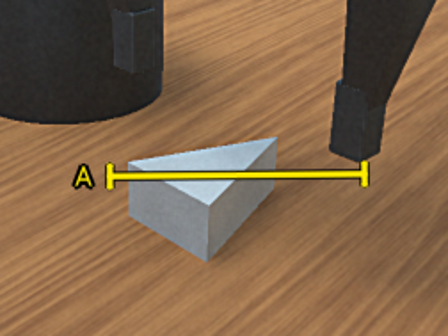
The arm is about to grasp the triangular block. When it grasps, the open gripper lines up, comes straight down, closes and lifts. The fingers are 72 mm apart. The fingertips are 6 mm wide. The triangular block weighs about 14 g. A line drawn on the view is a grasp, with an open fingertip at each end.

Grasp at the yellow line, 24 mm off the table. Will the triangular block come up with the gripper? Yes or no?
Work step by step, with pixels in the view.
Open fingertips: (109, 176) and (364, 174)
Way in: clear.
Between the pads: nothing. They close 5 mm short of it.
Answer: No
